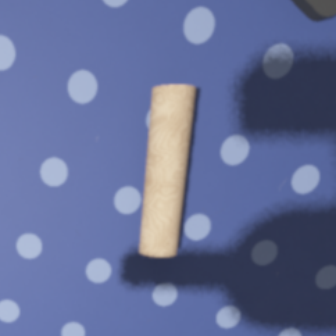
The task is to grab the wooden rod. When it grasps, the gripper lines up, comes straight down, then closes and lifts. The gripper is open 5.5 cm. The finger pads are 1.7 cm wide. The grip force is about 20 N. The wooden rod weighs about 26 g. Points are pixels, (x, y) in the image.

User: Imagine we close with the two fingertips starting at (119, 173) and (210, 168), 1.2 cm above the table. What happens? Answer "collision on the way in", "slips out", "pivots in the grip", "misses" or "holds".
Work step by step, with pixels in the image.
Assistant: Way in: clear.
The fingers overlap it by 1.2 cm from their tips.
Width at the pads: 2.4 cm
Once gripped, the pads press on it about 5° from head-on.
Weight: about 26 g
Center of mass: (165, 176), 0.3 cm horizontally from the middle of where it's gripped
The pads can hold that.
Answer: holds
